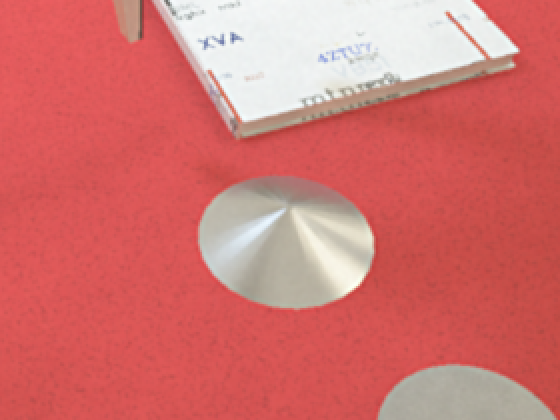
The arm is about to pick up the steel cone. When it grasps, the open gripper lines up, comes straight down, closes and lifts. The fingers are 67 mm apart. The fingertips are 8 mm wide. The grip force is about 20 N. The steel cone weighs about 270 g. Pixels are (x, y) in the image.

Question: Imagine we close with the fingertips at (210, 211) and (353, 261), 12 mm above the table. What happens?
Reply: It slips out of the fingers as they lift.
